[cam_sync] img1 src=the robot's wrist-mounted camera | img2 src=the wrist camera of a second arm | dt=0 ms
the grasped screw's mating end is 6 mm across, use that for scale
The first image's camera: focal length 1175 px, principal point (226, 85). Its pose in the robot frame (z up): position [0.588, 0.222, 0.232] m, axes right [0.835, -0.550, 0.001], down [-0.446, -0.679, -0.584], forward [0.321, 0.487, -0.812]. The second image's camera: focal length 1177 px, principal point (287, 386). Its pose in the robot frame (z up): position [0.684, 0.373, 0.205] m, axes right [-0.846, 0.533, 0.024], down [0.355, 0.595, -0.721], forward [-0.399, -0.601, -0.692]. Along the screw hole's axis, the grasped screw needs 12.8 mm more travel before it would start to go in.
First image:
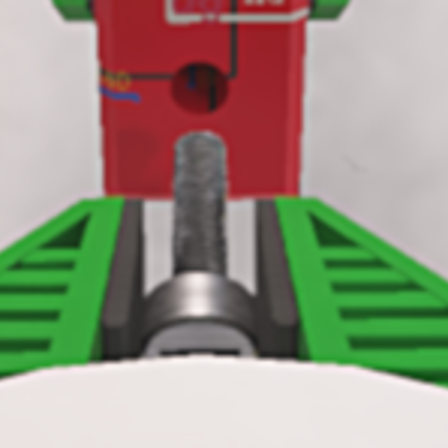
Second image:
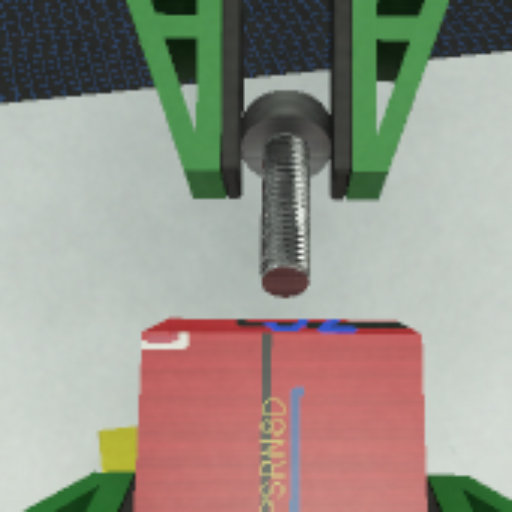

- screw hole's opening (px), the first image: (199, 88)
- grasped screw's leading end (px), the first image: (199, 148)
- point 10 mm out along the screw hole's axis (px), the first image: (199, 126)
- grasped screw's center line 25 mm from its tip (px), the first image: (199, 333)
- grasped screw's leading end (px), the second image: (284, 282)
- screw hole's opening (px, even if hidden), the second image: (283, 384)
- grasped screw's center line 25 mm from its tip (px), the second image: (286, 133)
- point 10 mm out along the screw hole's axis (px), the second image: (284, 300)
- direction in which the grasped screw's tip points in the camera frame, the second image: [-0.01, 0.81, -0.58]
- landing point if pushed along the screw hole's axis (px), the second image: (284, 388)
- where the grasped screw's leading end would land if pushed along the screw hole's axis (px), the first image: (199, 98)
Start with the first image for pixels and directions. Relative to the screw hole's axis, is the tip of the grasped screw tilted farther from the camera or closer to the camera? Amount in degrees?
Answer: closer, 18°
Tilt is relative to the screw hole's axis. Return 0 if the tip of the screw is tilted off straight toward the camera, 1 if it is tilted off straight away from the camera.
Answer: 0
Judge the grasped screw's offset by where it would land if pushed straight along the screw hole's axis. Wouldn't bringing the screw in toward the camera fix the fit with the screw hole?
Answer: Yes
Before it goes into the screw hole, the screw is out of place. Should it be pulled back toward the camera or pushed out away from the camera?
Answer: Pulled back
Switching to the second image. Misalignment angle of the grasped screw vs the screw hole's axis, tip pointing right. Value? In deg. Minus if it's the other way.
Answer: 0
